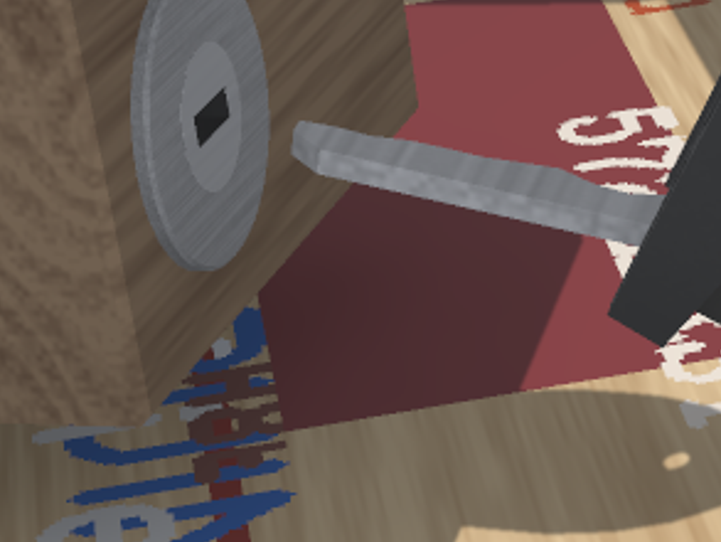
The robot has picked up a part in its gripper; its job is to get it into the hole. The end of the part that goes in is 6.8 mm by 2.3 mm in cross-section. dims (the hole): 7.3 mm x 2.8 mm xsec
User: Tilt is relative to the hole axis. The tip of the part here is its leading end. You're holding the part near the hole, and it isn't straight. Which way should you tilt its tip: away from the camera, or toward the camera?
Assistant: away
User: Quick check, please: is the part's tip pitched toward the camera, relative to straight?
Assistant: Yes
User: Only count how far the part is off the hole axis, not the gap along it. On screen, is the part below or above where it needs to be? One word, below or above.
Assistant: below
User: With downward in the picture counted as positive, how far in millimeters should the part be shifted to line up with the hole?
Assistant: -1.7 mm
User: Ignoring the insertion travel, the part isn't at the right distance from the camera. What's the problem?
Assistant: It's too close to the camera.
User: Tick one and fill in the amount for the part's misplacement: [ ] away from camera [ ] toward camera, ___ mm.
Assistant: Toward camera, 1.4 mm
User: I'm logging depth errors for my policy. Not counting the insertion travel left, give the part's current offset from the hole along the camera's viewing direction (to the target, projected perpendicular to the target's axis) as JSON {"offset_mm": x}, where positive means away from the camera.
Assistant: {"offset_mm": -1.4}
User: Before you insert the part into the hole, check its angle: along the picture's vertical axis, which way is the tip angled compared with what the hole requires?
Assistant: Up
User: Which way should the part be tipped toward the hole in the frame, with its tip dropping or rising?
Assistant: dropping
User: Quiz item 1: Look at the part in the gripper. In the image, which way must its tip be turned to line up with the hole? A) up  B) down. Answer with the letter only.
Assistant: B
